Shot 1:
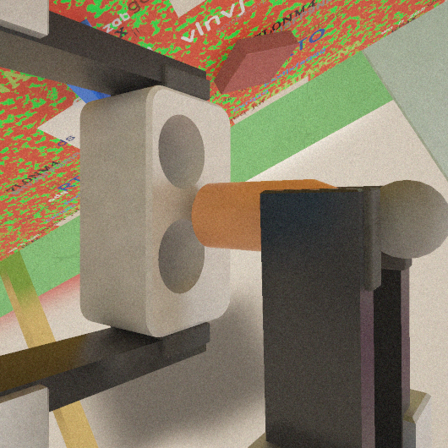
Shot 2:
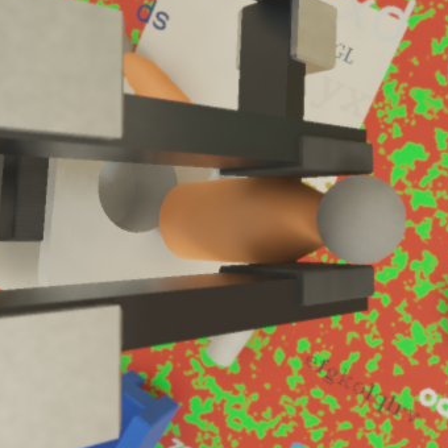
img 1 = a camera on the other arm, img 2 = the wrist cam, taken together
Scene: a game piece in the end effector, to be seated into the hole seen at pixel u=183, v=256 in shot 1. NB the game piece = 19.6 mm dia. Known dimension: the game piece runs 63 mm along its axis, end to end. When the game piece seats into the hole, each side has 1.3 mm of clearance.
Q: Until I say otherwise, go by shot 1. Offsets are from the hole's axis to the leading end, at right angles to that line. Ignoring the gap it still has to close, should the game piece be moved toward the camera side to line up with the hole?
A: Yes
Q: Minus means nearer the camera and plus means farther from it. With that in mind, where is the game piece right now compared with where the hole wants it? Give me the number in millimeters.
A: +6 mm
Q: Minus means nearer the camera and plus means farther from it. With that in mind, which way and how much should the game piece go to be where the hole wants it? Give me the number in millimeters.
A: -6 mm
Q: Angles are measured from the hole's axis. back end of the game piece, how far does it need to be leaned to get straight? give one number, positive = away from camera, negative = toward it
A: +2°
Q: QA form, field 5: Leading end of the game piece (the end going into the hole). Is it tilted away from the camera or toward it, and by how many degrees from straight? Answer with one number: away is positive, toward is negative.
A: 2°
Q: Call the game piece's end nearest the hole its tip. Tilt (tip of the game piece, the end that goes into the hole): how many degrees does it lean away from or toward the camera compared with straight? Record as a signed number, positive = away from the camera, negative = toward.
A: 2°
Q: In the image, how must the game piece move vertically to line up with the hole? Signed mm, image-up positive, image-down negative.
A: -13 mm
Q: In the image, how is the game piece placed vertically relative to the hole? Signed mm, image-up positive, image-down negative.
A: +13 mm
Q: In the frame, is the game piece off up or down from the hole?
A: up
